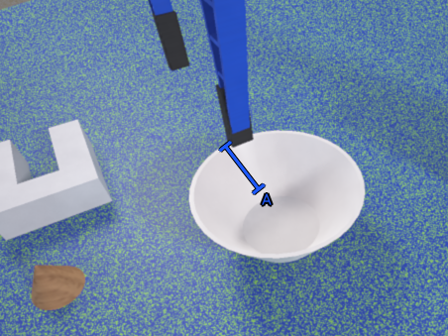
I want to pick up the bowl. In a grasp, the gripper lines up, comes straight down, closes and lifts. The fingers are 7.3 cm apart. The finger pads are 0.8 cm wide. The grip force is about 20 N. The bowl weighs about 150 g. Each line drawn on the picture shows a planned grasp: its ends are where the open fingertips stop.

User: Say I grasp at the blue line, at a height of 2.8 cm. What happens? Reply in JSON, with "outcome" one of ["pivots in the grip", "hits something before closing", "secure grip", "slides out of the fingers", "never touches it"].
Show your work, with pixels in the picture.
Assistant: Open fingertips: [225, 146] and [258, 189]
Way in: clear.
The fingers overlap it by 2.9 cm from their tips.
Width at the pads: 2.1 cm
Once gripped, the pads press on it about 15° from head-on.
Weight: about 150 g
Center of mass: [280, 210], 6.3 cm horizontally from the middle of where it's gripped
That's more twist than the pads can resist.
Answer: {"outcome": "pivots in the grip"}
